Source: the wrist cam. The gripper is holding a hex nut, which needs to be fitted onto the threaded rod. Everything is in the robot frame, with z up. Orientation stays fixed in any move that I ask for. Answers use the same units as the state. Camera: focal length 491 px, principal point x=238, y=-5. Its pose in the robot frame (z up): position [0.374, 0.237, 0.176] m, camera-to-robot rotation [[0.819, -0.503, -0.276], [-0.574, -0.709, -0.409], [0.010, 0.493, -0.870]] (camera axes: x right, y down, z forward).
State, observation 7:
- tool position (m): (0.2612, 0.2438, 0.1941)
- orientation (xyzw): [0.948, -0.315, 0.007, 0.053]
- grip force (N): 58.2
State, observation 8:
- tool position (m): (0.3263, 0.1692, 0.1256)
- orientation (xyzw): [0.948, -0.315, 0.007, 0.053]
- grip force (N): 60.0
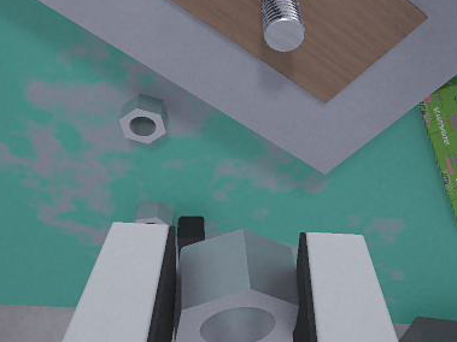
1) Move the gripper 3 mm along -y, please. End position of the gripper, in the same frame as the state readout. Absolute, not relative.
(0.3263, 0.1662, 0.1256)
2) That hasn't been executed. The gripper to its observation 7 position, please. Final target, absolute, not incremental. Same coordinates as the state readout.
(0.2612, 0.2438, 0.1941)
